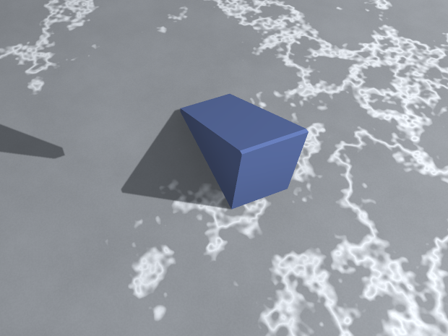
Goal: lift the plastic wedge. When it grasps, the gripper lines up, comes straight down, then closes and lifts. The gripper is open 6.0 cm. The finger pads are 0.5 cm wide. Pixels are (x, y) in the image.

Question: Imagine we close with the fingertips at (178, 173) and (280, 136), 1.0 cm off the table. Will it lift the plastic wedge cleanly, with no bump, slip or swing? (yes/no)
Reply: yes
